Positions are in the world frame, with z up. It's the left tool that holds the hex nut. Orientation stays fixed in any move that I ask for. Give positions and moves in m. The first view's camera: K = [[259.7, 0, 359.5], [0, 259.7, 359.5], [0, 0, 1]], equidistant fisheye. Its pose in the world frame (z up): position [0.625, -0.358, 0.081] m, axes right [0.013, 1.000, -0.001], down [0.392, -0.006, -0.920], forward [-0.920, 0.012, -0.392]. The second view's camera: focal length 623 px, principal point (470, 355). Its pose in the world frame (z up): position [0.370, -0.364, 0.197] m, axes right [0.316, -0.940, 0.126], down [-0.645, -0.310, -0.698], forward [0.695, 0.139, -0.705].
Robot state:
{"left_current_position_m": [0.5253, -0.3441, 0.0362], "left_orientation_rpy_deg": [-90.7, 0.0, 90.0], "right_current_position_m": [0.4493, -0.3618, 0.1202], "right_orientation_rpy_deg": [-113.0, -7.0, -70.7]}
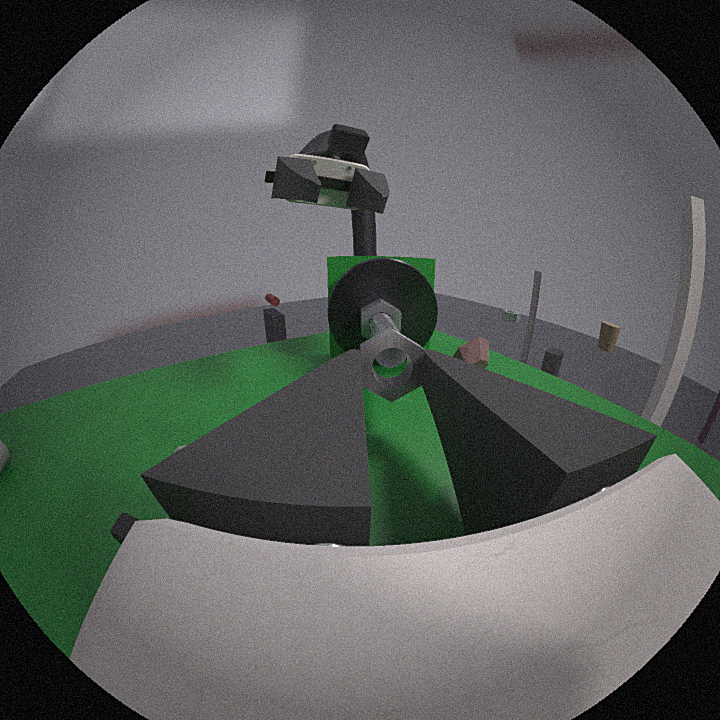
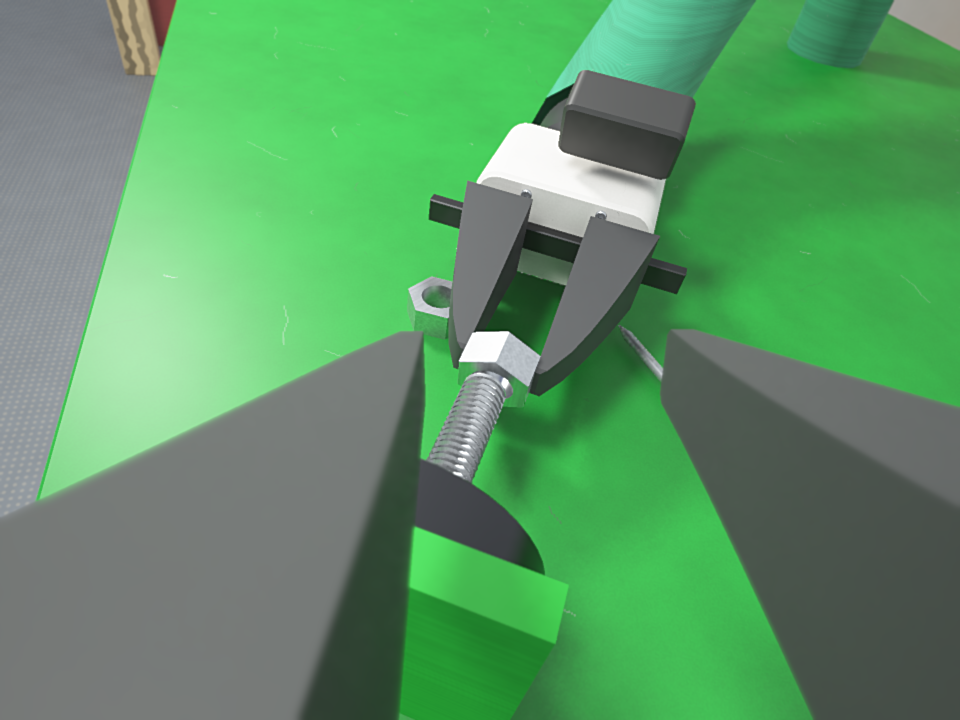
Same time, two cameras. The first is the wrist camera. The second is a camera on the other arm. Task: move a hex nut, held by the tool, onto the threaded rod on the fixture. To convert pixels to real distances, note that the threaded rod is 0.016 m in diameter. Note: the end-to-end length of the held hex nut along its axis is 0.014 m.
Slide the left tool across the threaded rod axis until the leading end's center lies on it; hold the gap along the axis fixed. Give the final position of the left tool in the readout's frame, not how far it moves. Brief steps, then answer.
Now at [0.5253, -0.3441, 0.0362]
Move by [0.0000, 0.0013, 0.0018]
x: 0.5253 + 0.0000 = 0.5253
y: -0.3441 + 0.0013 = -0.3428
z: 0.0362 + 0.0018 = 0.0380
=> [0.5253, -0.3428, 0.0380]
